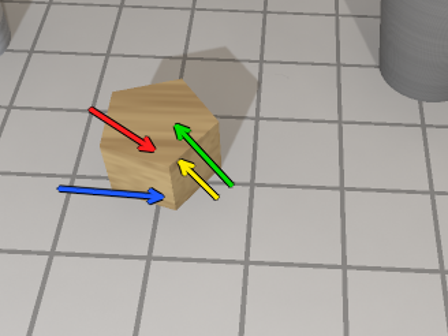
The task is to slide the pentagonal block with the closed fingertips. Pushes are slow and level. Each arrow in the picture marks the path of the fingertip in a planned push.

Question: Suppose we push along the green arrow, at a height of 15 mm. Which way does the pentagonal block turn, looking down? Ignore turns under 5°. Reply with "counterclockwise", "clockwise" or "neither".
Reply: counterclockwise
